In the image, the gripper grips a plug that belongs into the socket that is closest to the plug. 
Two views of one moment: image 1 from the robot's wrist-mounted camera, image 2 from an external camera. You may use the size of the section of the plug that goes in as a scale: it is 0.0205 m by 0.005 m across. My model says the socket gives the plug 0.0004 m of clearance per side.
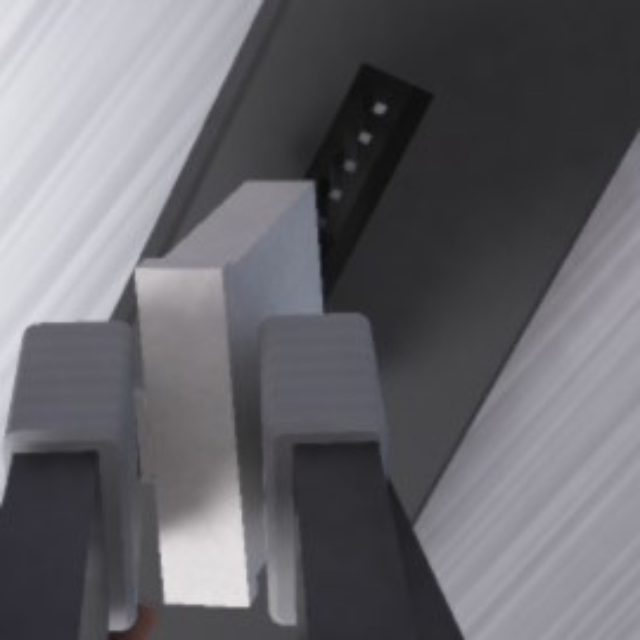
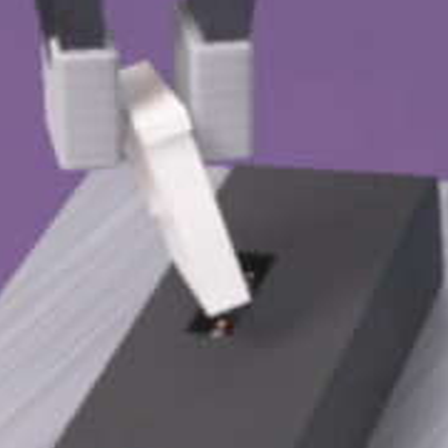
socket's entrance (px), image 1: (335, 201)
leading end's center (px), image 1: (290, 316)
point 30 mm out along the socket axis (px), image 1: (328, 387)
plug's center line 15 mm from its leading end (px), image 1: (234, 388)
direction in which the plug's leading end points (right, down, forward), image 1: [0.26, -0.24, 0.93]
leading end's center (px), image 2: (211, 281)
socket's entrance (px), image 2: (232, 292)
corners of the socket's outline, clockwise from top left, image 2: (233, 251), (278, 254), (231, 336), (183, 333)
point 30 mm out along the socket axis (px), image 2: (209, 62)
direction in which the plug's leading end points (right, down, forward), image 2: [0.24, 0.84, 0.49]
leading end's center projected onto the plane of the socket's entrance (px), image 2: (215, 322)
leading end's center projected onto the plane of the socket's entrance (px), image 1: (293, 285)
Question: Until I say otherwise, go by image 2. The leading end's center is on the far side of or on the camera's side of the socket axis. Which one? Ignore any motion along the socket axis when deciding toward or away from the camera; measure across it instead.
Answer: camera's side
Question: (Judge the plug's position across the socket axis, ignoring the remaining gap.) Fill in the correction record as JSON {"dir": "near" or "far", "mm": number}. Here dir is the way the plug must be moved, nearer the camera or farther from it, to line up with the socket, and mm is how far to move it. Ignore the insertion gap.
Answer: {"dir": "far", "mm": 7.1}
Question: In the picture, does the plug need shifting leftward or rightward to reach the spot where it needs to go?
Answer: It needs shifting rightward.
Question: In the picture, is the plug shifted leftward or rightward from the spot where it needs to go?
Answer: It's shifted leftward.
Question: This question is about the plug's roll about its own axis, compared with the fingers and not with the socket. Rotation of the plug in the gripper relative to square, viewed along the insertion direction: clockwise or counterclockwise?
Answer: Counterclockwise
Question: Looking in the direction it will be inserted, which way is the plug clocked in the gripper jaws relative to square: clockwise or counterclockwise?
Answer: Counterclockwise
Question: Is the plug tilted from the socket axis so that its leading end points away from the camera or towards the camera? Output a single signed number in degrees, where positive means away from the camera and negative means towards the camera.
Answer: -5
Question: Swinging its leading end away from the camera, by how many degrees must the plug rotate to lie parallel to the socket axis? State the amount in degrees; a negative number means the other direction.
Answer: 5
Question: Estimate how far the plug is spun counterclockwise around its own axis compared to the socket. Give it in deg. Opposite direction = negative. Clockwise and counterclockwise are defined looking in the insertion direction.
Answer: 30
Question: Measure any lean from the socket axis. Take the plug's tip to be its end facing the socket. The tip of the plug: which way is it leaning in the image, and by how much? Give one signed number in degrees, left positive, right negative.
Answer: -13°
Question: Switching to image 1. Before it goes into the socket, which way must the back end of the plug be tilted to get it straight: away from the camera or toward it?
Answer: The back end must be tilted 6° away from the camera.
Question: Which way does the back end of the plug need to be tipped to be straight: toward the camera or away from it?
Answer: The back end needs to be tipped away from the camera.
